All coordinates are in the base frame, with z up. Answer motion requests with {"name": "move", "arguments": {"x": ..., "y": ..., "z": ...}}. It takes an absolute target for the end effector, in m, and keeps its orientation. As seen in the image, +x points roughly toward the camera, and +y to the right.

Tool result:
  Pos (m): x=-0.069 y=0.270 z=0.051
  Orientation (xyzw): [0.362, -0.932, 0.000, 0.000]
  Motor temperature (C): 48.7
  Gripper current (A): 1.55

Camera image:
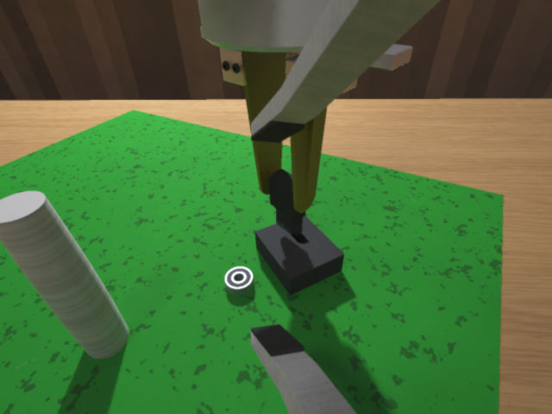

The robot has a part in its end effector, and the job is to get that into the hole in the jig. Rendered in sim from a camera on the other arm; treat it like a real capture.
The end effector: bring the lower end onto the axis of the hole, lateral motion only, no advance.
{"name": "move", "arguments": {"x": -0.070, "y": 0.277, "z": 0.051}}
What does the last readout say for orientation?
[0.362, -0.932, 0.000, 0.000]
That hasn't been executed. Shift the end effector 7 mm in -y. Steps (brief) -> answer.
Now at x=-0.069 y=0.270 z=0.051
Move by x=0.000 y=-0.007 z=0.000
x: -0.069 + 0.000 = -0.069
y: 0.270 - 0.007 = 0.263
z: 0.051 + 0.000 = 0.051
Final answer: {"name": "move", "arguments": {"x": -0.069, "y": 0.263, "z": 0.051}}
